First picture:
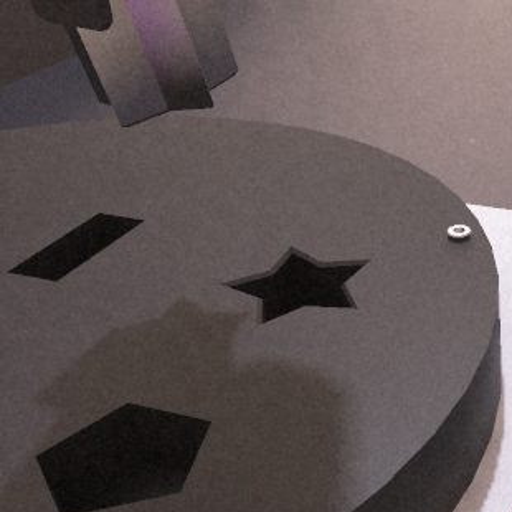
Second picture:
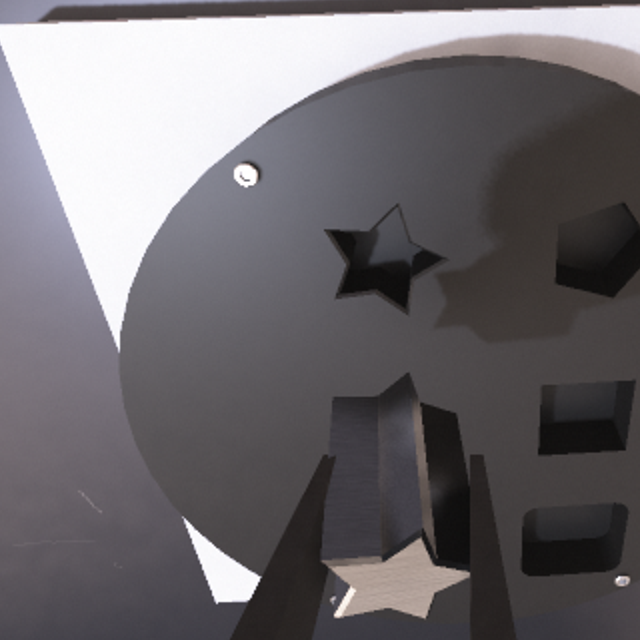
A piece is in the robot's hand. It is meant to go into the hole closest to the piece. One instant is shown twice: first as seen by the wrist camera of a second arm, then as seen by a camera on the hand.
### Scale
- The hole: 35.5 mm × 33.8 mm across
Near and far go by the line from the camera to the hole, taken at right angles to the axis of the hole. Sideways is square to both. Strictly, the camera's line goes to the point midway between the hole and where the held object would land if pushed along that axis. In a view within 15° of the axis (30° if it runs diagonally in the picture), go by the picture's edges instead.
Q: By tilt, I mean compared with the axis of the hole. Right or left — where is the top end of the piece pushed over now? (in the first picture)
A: It is pushed over to the left.

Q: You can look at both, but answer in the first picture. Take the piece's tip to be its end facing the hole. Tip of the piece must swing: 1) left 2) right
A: 1

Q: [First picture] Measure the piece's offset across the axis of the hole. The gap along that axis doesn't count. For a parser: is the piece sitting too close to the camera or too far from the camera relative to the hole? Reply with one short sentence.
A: It is too far from the camera.

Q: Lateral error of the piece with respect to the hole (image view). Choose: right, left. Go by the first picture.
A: Left
